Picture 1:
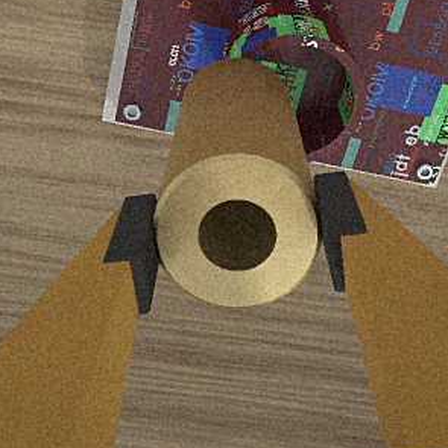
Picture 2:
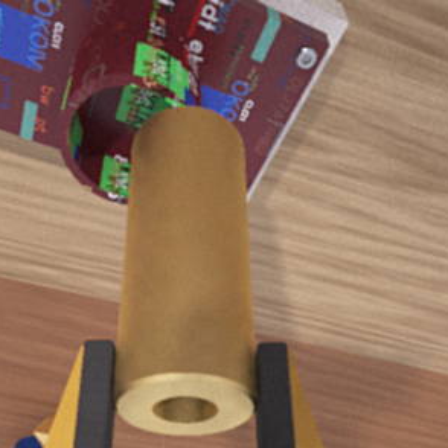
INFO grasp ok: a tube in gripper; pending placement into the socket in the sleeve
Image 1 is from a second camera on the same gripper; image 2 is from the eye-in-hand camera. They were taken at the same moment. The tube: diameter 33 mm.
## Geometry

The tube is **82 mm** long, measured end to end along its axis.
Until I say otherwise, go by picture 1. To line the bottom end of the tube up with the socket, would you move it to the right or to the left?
right
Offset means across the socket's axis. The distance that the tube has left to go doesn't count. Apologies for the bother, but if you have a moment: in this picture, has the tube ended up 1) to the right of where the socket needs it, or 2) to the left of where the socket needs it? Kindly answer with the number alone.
2
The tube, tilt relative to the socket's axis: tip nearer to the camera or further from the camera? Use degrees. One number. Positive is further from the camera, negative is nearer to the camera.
8
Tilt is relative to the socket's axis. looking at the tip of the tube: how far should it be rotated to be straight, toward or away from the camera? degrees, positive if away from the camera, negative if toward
-8°
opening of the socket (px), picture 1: x=294, y=101
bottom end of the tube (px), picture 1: x=236, y=112
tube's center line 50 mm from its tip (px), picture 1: x=237, y=175
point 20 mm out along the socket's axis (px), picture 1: x=300, y=131
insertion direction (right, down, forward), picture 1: [-0.01, -0.43, 0.90]
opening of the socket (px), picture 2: x=130, y=146
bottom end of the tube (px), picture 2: x=188, y=155
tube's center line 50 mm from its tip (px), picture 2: x=186, y=295
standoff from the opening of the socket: 3.5 mm
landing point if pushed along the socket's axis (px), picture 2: x=188, y=148
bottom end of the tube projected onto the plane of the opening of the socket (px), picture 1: x=236, y=107
